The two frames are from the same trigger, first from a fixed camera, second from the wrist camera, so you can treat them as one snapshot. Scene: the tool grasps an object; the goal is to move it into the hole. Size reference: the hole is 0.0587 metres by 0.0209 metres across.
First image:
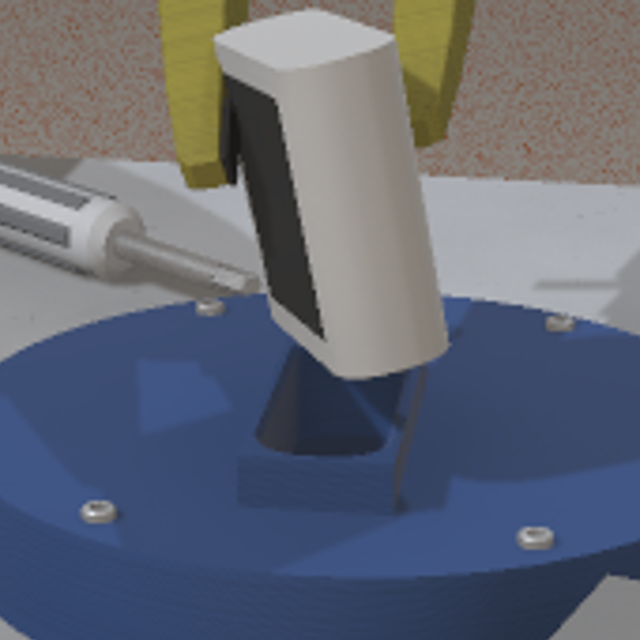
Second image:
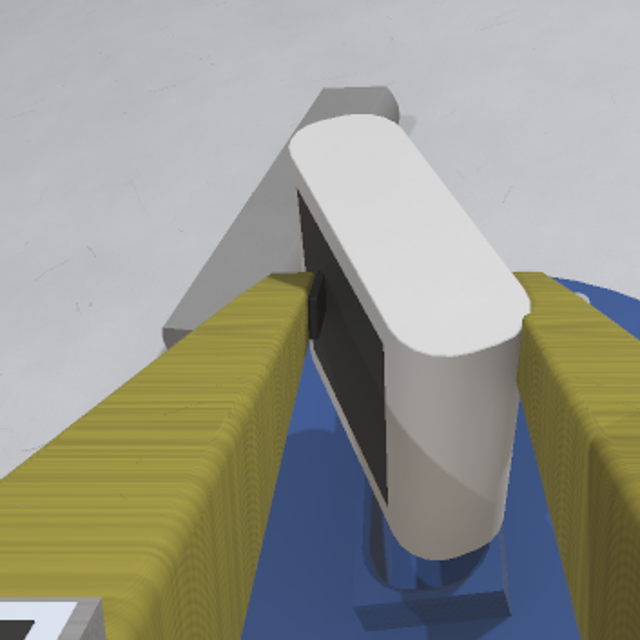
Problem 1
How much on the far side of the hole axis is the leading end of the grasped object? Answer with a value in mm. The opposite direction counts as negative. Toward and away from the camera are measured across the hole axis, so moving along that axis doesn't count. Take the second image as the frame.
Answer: -1.7
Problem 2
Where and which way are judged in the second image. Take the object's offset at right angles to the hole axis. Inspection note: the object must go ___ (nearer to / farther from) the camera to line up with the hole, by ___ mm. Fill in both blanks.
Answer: Farther from, 1.7 mm
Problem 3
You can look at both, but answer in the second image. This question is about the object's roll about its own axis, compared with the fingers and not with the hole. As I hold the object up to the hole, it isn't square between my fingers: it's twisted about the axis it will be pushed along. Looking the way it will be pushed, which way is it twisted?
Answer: Counterclockwise
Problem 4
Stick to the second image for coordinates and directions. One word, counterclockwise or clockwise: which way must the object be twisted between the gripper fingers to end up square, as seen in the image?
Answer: clockwise
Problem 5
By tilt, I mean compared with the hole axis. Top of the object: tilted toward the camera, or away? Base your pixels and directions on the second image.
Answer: Toward
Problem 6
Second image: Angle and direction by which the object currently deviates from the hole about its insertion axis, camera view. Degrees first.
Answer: 23° counterclockwise
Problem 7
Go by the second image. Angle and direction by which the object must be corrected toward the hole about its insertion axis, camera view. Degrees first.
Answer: 23° clockwise
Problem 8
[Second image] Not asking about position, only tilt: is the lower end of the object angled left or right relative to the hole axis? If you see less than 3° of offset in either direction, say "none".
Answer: Left
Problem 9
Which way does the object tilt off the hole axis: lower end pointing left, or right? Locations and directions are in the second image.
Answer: Left
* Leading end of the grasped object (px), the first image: [356, 331]
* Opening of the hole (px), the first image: [338, 392]
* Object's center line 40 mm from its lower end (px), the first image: [310, 93]
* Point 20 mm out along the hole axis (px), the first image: [341, 278]
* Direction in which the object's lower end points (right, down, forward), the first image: [0.22, 0.85, 0.48]
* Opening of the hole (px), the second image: [423, 443]
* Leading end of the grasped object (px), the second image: [398, 422]
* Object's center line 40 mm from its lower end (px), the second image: [397, 260]
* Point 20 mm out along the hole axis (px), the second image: [400, 376]
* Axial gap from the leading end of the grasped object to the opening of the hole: 10.2 mm
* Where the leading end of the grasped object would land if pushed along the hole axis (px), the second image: [410, 455]
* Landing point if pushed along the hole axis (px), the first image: [354, 388]
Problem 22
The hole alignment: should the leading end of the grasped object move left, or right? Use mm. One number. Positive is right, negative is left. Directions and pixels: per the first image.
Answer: -2.8
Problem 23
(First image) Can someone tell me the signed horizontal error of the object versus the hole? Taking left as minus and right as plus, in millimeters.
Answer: +2.8 mm
